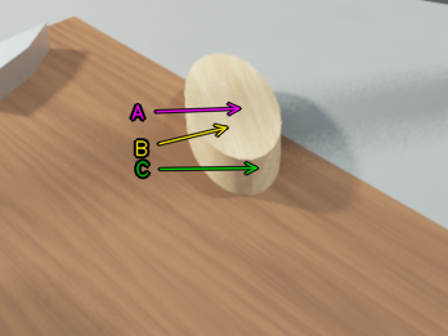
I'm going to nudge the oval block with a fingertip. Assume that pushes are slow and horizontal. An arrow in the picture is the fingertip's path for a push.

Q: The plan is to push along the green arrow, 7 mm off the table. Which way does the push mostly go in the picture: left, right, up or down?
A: right

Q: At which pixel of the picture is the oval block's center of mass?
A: (231, 117)

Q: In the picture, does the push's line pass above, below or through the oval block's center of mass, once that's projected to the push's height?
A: Below it

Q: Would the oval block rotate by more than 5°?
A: Yes.
